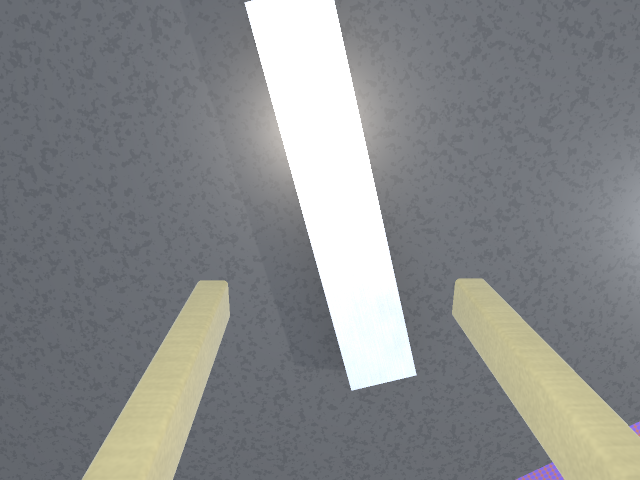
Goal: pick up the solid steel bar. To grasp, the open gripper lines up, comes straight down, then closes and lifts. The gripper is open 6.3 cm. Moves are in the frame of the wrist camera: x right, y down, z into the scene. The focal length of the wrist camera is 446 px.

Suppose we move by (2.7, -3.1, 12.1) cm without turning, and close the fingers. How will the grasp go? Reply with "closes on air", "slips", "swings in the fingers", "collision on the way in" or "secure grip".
closes on air

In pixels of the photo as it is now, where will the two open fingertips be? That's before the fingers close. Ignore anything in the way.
(322, 214) and (435, 213)

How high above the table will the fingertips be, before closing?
2.8 cm

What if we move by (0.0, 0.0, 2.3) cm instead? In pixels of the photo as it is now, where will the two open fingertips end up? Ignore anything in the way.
(243, 288) and (431, 287)

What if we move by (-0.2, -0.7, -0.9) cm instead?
(215, 274) and (455, 272)
